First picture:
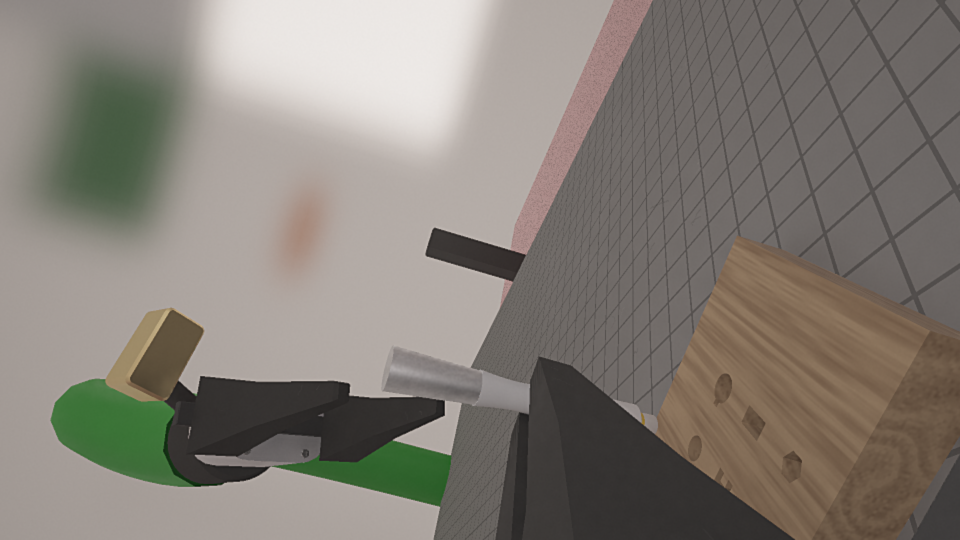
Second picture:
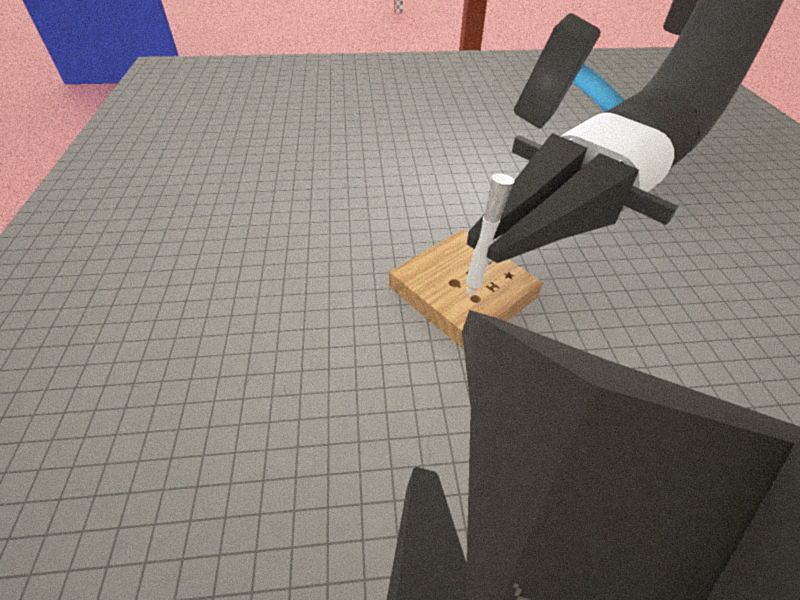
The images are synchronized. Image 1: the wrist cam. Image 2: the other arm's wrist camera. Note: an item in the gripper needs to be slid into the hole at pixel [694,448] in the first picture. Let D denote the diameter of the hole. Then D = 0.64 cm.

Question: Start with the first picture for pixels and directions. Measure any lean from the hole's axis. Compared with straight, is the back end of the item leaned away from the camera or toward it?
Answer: Toward the camera
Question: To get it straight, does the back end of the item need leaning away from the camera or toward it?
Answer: Away from the camera
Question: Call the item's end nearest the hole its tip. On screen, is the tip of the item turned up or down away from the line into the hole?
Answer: up
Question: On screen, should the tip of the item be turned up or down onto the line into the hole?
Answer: down
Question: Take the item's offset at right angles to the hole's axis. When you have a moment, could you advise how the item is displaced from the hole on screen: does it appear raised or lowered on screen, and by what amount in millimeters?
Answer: Raised, 2.4 mm
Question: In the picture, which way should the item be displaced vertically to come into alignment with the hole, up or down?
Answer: Down
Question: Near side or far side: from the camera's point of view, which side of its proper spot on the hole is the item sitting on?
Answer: Far side
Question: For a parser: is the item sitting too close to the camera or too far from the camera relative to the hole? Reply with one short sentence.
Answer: It is too far from the camera.
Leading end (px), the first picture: x=651, y=426
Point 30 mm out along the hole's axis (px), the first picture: x=580, y=416
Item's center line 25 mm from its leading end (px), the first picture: x=563, y=406
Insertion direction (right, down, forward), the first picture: [0.96, 0.28, 0.08]
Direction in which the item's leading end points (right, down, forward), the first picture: [0.94, 0.26, 0.23]
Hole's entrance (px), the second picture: x=475, y=298
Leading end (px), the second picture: x=471, y=291
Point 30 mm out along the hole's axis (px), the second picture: x=483, y=261
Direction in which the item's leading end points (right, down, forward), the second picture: [-0.12, 0.76, 0.64]
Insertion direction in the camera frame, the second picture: [-0.02, 0.68, 0.73]
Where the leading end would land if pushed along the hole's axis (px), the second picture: x=469, y=303
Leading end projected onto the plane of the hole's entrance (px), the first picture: x=686, y=435
